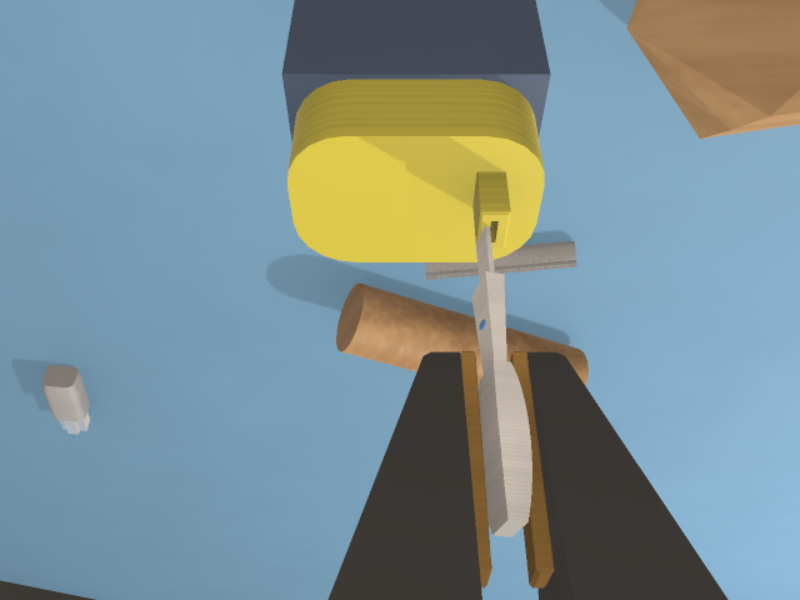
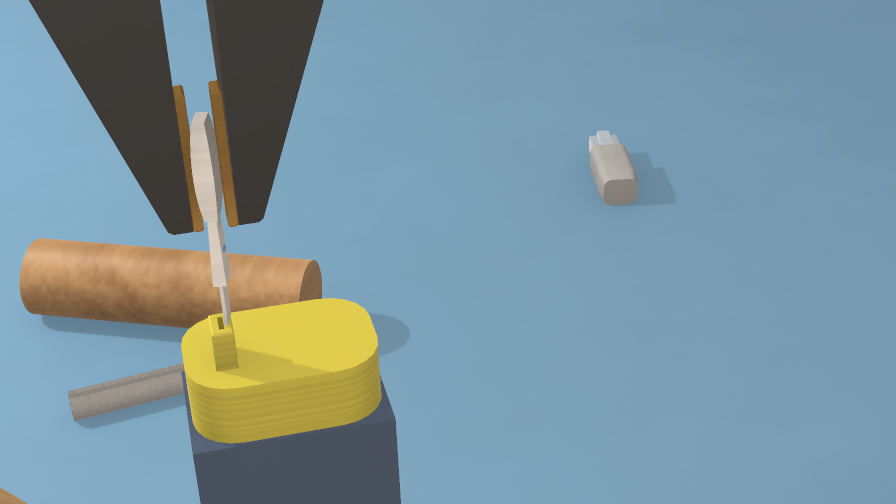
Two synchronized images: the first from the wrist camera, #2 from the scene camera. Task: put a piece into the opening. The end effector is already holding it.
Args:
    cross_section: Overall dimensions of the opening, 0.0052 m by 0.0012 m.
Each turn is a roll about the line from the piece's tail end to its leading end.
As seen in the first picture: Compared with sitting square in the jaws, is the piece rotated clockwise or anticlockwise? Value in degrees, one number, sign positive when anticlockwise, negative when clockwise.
-15

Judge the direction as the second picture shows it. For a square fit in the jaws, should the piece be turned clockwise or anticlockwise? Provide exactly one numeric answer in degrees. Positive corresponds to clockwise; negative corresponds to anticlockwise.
-15

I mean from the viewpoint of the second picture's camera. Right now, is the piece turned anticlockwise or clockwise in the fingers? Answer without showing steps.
Clockwise

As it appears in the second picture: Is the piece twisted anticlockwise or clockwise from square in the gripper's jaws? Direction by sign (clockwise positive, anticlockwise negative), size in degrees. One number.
15

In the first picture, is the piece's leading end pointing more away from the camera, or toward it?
Away
